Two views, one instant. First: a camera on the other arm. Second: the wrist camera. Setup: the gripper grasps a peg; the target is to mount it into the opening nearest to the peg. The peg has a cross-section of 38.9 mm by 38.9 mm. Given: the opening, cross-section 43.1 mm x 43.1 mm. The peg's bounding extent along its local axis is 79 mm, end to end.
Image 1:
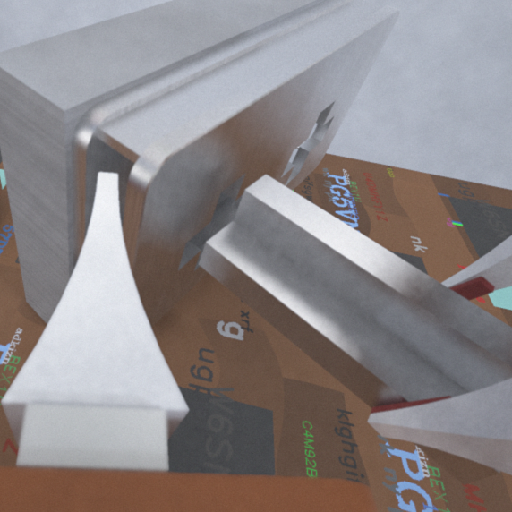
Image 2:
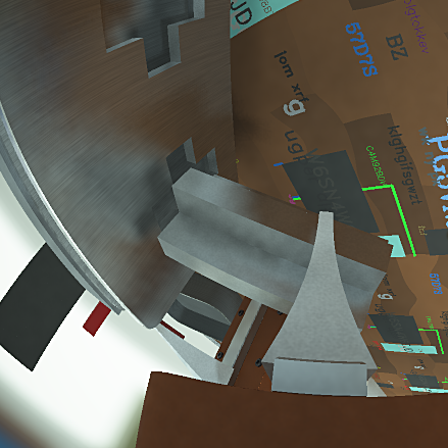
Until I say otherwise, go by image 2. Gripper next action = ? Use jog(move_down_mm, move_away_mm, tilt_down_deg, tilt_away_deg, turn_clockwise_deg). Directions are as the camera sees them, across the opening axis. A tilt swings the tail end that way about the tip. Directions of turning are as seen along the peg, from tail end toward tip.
jog(-9.3, 3.3, -2, -2, 0)
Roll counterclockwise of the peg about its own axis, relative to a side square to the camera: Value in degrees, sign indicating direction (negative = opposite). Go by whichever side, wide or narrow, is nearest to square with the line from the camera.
-33
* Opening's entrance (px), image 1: [218, 225]
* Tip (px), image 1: [238, 224]
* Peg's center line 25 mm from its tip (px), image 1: [304, 271]
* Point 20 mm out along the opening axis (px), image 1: [265, 258]
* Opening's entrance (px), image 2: [188, 188]
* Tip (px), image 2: [190, 212]
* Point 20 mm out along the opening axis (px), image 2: [225, 201]
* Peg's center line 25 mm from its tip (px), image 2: [240, 235]
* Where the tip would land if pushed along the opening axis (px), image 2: [176, 206]
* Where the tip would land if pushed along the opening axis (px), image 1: [220, 211]
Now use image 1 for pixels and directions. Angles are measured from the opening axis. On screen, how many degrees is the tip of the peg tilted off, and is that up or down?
2°, up
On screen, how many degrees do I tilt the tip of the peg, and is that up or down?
2°, down
